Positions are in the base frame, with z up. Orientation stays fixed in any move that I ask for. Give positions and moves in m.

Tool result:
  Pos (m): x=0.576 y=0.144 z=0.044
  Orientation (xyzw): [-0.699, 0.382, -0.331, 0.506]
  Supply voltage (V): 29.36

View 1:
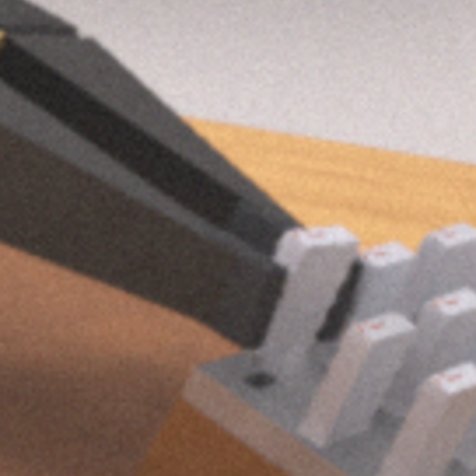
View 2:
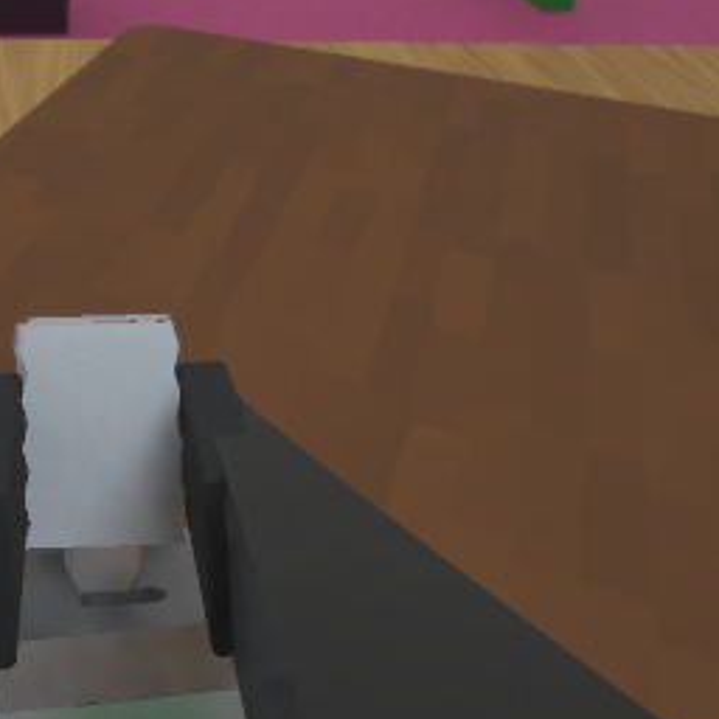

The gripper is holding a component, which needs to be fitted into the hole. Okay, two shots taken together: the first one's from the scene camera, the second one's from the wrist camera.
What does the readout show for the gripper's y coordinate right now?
0.144 m
